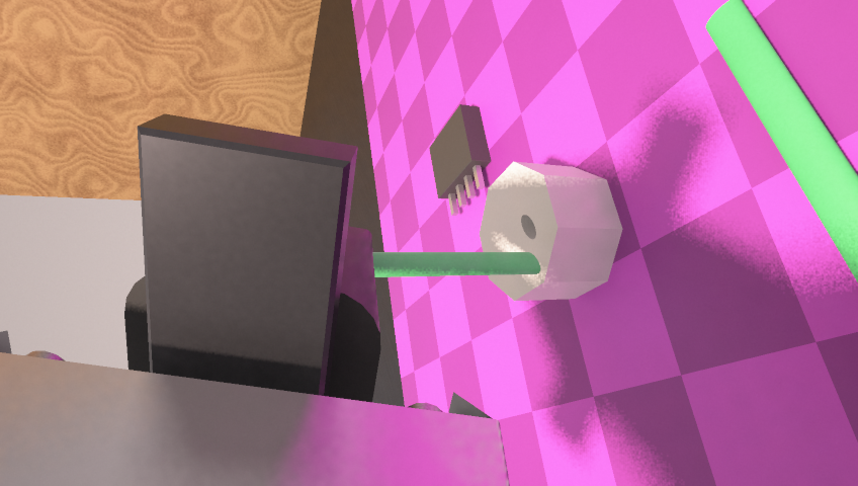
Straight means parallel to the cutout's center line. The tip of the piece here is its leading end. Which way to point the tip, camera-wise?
Away from the camera.

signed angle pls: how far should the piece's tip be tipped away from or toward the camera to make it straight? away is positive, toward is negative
+2°

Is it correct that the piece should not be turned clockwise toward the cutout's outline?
No

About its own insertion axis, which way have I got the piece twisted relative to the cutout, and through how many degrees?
Counterclockwise, through 17 degrees.

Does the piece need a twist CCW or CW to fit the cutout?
It needs a 17° twist CW.

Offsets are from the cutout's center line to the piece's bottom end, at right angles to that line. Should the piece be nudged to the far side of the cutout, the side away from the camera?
Yes

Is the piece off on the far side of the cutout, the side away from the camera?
No

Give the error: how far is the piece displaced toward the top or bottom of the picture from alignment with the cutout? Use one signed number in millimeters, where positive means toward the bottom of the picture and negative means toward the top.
+10 mm
